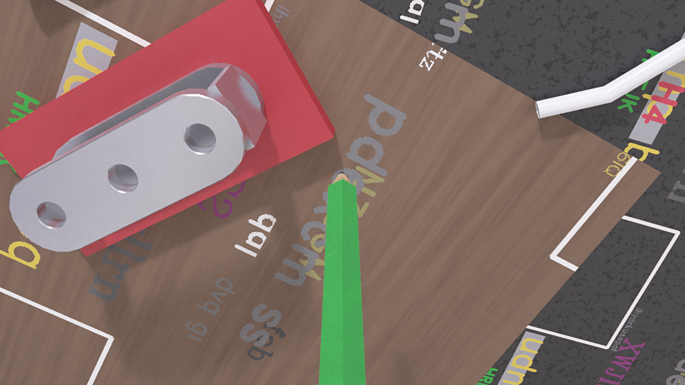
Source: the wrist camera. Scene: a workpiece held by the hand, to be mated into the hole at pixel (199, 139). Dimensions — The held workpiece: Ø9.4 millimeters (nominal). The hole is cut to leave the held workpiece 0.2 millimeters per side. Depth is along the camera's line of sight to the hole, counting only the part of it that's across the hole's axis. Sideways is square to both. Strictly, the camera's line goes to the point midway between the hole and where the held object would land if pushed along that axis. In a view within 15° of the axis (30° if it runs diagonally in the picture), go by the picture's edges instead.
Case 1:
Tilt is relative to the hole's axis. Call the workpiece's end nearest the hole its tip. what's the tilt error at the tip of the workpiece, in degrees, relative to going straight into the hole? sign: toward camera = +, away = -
-2°

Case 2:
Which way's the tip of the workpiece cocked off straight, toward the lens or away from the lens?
Away

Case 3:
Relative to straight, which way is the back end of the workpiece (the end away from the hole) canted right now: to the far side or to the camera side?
Camera side

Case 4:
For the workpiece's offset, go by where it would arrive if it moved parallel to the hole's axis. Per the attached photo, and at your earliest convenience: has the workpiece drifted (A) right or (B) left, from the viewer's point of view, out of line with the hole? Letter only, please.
A

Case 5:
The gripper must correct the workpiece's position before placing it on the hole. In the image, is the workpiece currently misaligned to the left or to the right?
To the right

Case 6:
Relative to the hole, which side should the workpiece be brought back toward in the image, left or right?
Left

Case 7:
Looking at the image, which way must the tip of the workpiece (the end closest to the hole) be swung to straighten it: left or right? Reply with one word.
right

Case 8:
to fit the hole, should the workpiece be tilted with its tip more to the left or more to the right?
right

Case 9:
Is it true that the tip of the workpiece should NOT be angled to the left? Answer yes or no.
yes
